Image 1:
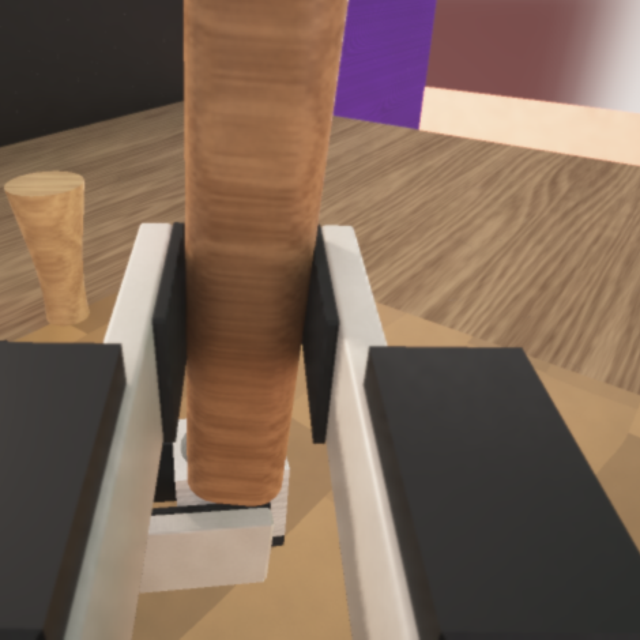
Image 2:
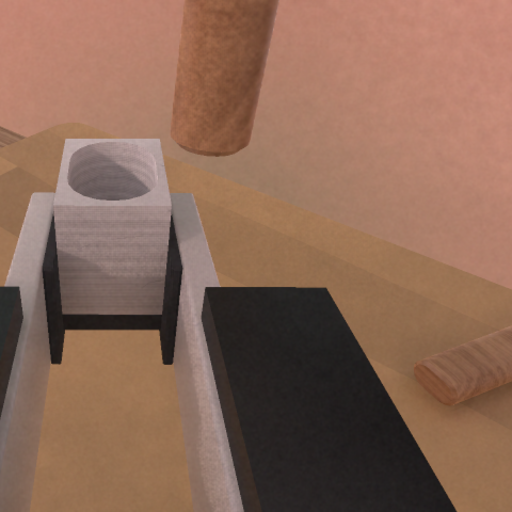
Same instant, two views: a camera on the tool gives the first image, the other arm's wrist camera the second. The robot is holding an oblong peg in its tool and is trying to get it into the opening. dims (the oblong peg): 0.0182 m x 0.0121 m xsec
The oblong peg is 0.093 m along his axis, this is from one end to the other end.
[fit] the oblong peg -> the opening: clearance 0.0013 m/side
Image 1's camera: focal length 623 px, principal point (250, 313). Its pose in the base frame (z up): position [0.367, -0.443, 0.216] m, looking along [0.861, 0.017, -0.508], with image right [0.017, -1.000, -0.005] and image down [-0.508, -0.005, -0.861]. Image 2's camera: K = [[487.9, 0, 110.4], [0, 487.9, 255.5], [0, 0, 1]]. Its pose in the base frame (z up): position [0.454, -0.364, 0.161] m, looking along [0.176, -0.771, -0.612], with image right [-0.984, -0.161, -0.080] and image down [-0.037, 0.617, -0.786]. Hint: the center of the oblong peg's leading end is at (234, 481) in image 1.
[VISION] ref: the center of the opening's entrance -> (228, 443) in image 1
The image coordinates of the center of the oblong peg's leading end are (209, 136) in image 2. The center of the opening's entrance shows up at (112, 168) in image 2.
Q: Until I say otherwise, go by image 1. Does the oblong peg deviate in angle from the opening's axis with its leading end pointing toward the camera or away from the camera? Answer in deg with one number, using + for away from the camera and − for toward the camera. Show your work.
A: Leading end at (234, 481)
50 mm back along its center line: (248, 258)
If it were straight, that would be at (234, 253)
The difference has a component of 5.2 px toward the camera
At about 3.46 px/mm, that's 5.2 / 3.46 = 1.5 mm
Its back end leans asin(1.5 / 50) = 2° that way, so its leading end points away from the camera
Answer: 2
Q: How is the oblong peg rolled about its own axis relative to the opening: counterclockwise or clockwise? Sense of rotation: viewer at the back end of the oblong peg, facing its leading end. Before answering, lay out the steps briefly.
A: Across its leading end, its midline runs from (193, 478) to (275, 485)
Matched to the opening, that would run from (193, 484) to (274, 478)
So it's rolled about 12° clockwise
Answer: clockwise
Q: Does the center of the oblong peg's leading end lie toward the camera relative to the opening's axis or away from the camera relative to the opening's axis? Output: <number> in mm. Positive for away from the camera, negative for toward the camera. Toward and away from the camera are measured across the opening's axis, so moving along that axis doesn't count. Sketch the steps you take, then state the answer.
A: Image 1: leading end at (234, 481), opening at (228, 443)
Image 2: leading end at (209, 136), opening at (112, 168)
Let g be the gap along the axis, d the offset away from image 1's camera, and s the offset to the right in image 1
s ≈ 1.2 mm
In image 1 it looks -7.1 mm out along the axis: 0.68 g + 0.73 d = -7.1
In image 2 it looks 15.3 mm across the axis (right is positive): -0.99 d + 0.11 s = 15.3
Solving: g = 6.0 mm, d = -15.3 mm
Answer: -15.3
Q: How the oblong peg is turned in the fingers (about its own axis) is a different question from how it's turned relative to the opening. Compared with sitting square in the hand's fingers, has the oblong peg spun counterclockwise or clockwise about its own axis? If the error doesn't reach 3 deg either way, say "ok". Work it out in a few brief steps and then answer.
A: Across its leading end, its midline runs from (193, 478) to (275, 485)
Square in the fingers, that would run from (193, 480) to (275, 483)
So it's rolled about 4° clockwise
Answer: clockwise
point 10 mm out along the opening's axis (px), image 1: (227, 410)
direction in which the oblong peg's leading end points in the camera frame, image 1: [-0.06, 0.80, 0.60]
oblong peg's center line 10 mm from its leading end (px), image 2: (219, 70)
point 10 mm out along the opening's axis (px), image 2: (112, 109)
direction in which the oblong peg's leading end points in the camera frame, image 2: [-0.03, 0.82, 0.58]
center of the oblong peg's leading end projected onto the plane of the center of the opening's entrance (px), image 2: (204, 169)
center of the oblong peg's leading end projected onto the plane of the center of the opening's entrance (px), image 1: (234, 501)
